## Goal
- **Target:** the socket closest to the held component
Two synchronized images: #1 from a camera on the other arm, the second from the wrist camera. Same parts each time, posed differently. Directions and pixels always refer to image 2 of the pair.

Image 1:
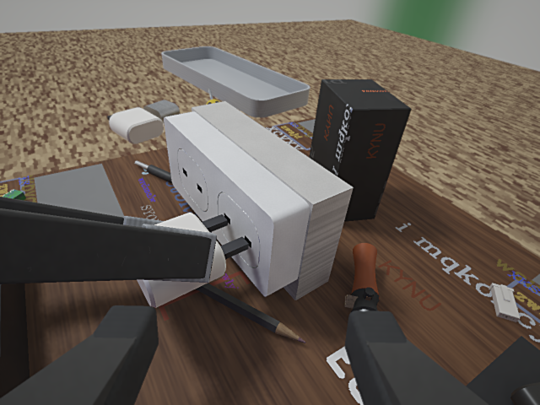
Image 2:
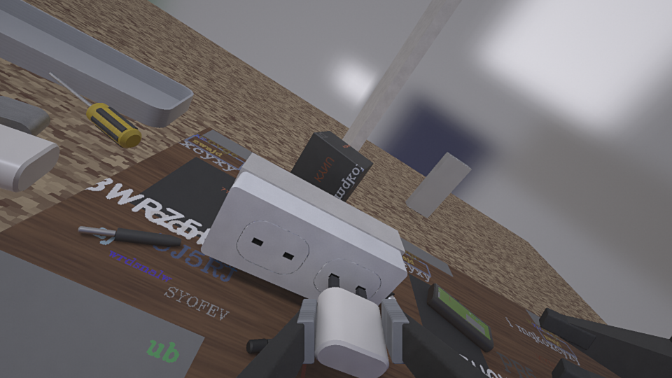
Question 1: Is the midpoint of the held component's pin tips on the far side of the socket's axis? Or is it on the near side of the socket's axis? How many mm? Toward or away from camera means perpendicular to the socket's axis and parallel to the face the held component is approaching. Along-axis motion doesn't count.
0 mm
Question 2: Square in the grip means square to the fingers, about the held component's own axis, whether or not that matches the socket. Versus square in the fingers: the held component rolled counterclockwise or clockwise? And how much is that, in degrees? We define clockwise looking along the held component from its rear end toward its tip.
Clockwise, 31.4 degrees
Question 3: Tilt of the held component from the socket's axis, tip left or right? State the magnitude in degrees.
Right, 0.1 degrees
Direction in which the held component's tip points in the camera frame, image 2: [0.00, -0.47, 0.88]
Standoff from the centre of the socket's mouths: 1 mm

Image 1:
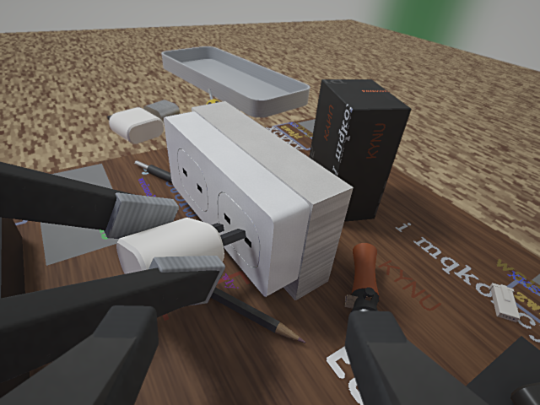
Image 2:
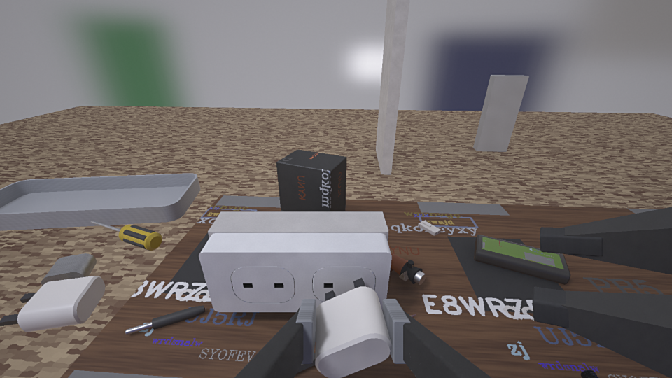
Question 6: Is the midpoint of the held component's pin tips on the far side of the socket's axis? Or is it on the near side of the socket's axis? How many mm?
Near side, 2 mm
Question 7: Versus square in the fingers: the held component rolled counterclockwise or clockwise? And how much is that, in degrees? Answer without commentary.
Counterclockwise, 26.9 degrees
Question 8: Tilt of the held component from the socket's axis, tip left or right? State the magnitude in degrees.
Left, 3.2 degrees
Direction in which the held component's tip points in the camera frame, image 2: [-0.05, -0.38, 0.92]
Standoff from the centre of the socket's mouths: 4 mm
